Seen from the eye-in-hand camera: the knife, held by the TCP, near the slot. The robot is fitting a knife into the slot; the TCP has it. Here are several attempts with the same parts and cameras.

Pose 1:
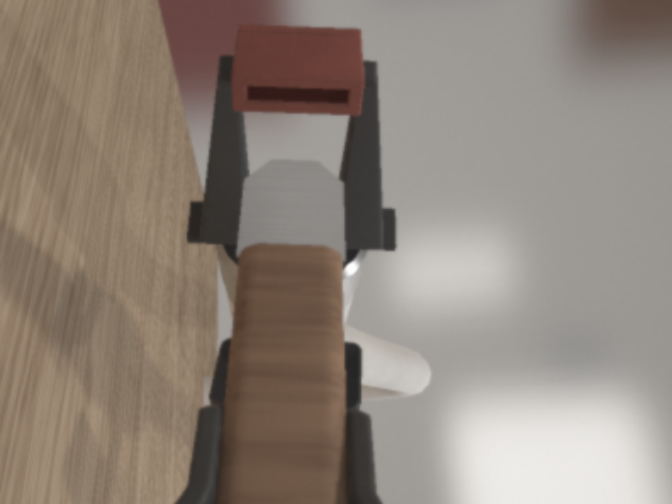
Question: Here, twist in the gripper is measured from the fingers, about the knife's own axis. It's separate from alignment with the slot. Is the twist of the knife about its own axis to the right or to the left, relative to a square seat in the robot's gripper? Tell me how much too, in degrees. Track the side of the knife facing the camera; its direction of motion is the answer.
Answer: 0.0°
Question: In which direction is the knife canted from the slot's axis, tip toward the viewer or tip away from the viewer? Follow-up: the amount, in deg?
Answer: 0.0°
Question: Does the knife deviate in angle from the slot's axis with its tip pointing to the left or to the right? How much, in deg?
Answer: 0.0°
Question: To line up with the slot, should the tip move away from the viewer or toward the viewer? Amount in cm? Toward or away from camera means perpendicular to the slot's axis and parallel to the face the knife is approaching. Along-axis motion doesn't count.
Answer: 0.00 cm
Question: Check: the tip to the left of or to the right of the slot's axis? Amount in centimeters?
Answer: 0.00 cm
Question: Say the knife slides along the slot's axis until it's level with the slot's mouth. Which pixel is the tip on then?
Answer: (297,96)

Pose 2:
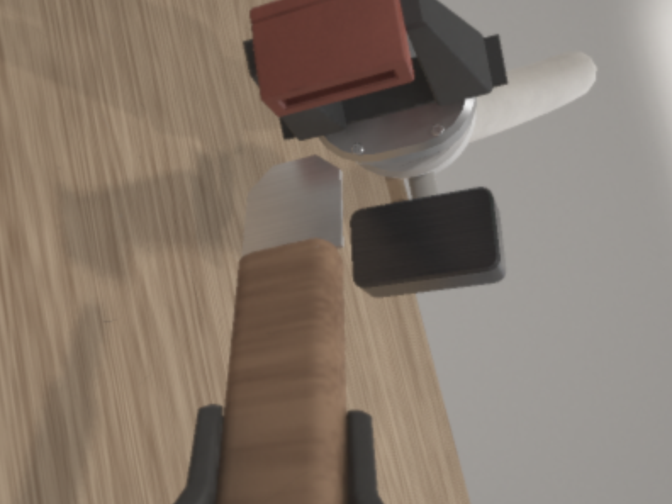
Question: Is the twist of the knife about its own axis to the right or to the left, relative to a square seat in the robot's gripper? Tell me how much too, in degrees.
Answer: left, 22.5°
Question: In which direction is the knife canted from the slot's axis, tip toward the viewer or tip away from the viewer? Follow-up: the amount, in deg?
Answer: away, 27.9°
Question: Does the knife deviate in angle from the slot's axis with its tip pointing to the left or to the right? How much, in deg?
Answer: right, 5.9°
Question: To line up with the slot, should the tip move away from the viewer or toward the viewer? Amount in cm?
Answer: toward, 0.84 cm
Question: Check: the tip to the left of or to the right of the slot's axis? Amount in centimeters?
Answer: left, 1.35 cm
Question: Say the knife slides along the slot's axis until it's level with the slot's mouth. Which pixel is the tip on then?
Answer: (287,112)

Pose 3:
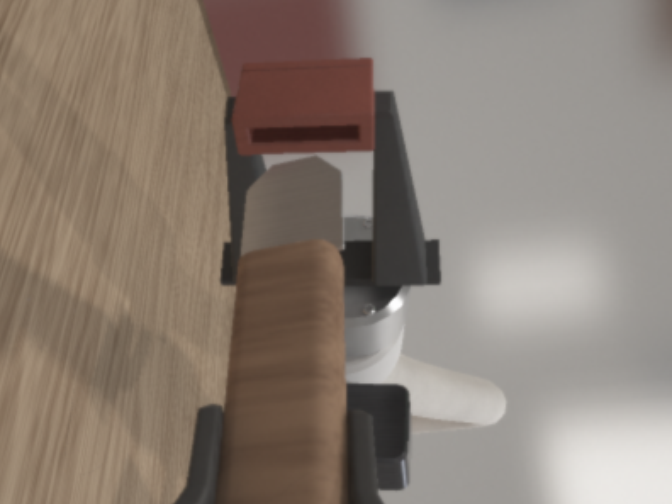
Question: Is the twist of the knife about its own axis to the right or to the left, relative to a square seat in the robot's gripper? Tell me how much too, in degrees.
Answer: left, 19.5°
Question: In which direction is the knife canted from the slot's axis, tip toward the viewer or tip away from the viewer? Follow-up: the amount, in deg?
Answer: toward, 1.4°
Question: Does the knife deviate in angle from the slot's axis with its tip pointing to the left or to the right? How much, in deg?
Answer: left, 2.4°
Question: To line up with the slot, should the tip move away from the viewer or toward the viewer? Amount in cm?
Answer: toward, 0.20 cm
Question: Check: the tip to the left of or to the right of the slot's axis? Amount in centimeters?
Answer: left, 0.18 cm
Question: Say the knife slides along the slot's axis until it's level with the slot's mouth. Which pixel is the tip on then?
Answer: (296,140)

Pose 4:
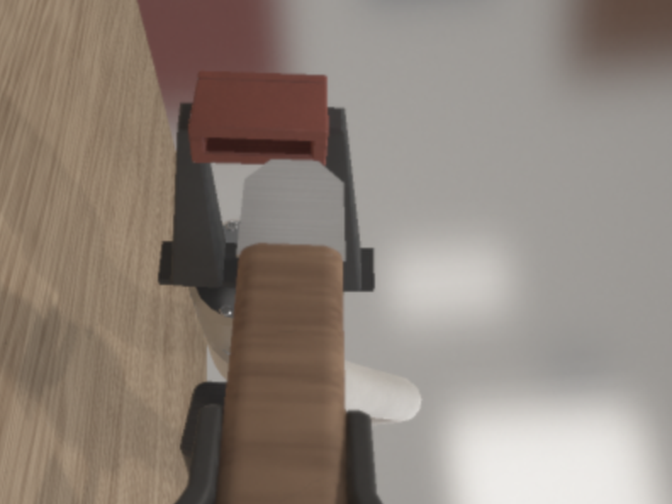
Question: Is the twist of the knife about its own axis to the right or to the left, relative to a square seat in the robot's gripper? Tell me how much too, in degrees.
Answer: 0.0°
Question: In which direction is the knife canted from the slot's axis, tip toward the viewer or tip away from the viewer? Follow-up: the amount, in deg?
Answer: toward, 1.1°
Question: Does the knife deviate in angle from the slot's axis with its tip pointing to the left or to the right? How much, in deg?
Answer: right, 0.3°
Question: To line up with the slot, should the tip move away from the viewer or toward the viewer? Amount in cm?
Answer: away, 0.30 cm
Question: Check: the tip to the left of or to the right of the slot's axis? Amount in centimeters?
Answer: right, 0.99 cm
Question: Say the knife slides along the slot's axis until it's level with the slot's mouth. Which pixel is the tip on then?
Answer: (295,141)

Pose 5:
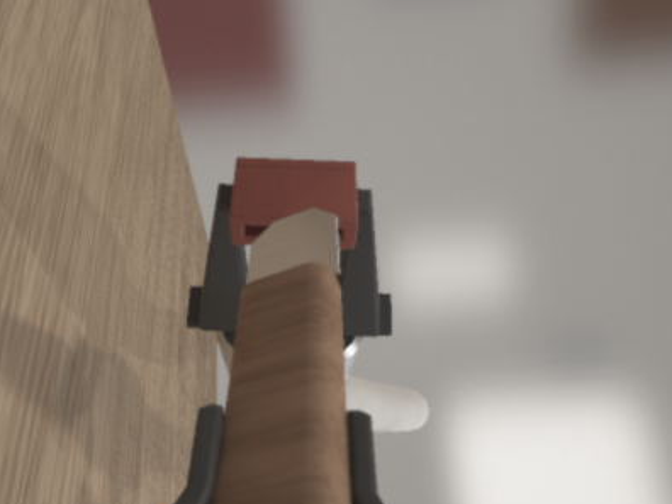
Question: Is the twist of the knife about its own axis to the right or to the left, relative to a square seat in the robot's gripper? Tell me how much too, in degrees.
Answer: left, 25.7°
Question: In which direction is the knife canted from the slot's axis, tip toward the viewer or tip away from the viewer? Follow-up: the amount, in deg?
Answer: away, 15.0°
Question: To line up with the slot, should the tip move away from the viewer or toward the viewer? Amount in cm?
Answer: away, 0.96 cm
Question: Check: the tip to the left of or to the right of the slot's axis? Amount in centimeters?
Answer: right, 0.01 cm
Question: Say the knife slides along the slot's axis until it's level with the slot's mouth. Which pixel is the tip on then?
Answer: (294,211)

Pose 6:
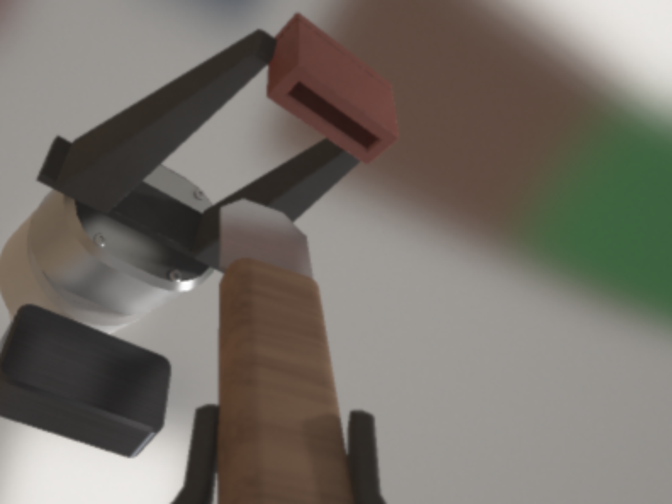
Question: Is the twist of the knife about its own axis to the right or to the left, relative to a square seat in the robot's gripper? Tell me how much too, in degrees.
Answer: right, 24.0°
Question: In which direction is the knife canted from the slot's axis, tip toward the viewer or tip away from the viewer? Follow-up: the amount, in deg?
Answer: away, 10.3°
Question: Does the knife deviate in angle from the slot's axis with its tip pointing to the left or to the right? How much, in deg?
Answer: left, 5.1°
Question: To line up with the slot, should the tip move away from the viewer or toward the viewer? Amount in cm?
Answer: toward, 1.98 cm
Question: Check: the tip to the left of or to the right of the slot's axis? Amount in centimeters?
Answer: left, 1.94 cm
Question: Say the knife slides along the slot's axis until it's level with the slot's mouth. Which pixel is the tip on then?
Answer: (264,173)

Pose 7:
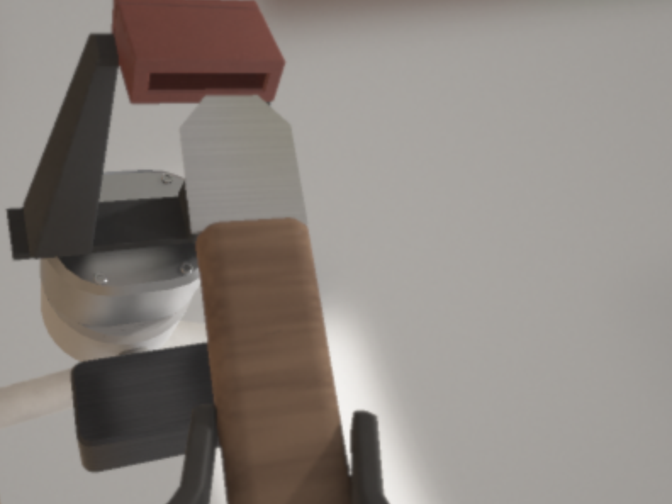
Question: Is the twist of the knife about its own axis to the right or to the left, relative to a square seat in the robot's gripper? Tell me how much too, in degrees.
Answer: right, 11.6°
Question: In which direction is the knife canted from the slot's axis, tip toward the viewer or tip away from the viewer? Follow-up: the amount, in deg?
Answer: toward, 12.7°
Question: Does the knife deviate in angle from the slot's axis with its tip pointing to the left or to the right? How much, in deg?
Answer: right, 12.0°
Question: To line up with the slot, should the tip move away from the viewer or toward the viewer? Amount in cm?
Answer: away, 0.41 cm
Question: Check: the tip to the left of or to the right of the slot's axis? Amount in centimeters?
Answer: right, 0.36 cm
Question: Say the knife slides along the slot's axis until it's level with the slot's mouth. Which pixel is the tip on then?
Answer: (218,64)

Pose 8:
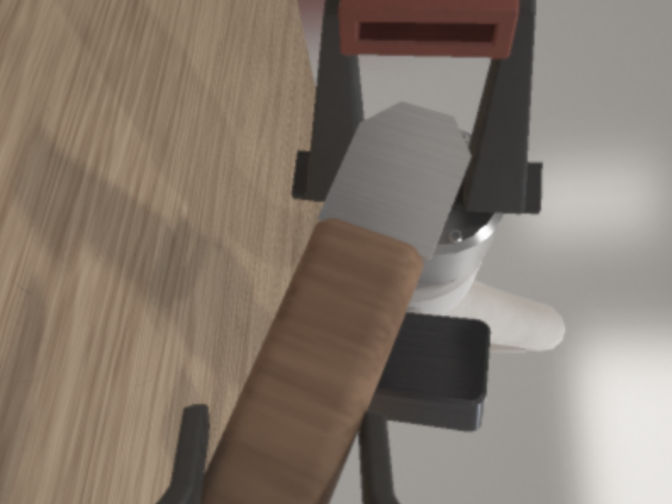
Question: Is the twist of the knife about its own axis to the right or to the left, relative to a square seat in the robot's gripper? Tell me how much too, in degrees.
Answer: left, 10.1°
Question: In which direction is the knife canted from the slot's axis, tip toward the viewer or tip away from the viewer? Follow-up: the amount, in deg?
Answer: toward, 13.4°
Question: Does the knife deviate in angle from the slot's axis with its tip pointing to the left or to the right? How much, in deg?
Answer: right, 16.3°
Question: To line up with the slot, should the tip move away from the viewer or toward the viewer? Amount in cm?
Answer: toward, 0.95 cm
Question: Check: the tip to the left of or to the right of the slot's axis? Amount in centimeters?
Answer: right, 0.19 cm
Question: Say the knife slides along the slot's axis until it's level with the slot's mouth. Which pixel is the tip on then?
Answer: (430,68)
